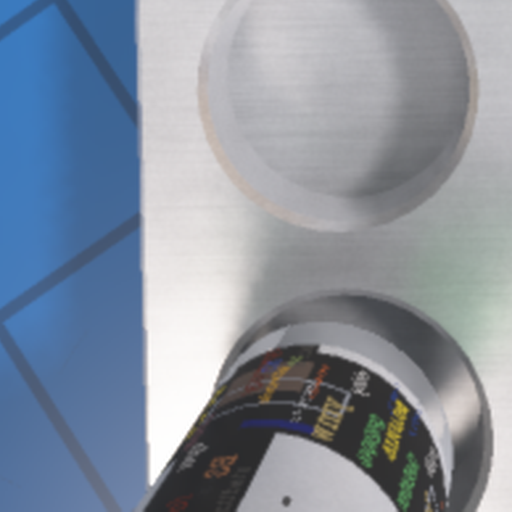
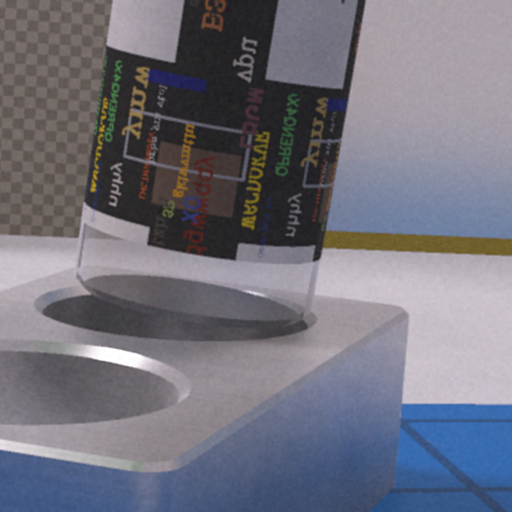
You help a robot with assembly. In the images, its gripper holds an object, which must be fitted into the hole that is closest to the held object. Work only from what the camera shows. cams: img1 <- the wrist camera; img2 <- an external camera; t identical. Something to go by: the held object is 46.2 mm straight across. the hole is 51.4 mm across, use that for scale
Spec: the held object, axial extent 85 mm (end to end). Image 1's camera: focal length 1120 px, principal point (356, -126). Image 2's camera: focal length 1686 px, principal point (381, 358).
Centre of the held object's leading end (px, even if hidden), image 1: (330, 441)
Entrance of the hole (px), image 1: (348, 435)
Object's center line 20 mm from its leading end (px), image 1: (308, 498)
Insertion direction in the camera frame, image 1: [0.08, 0.06, 0.99]
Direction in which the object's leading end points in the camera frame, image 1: [0.17, 0.01, 0.99]
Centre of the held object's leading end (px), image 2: (192, 300)
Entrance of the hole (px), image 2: (176, 309)
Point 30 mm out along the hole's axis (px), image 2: (185, 155)
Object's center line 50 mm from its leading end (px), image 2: (233, 42)
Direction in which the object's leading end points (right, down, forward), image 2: [-0.18, 0.96, 0.21]
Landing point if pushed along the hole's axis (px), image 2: (191, 311)
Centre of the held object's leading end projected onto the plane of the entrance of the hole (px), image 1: (332, 435)
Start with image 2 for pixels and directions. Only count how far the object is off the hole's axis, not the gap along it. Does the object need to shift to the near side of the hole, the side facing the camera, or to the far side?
far
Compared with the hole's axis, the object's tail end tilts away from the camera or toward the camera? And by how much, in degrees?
0 deg
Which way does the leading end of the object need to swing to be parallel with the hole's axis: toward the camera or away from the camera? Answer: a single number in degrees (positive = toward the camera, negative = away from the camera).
0
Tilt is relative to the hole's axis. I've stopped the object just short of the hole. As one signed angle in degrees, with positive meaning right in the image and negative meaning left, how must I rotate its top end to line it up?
-6°
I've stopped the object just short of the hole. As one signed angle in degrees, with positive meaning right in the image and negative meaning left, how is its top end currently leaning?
6°
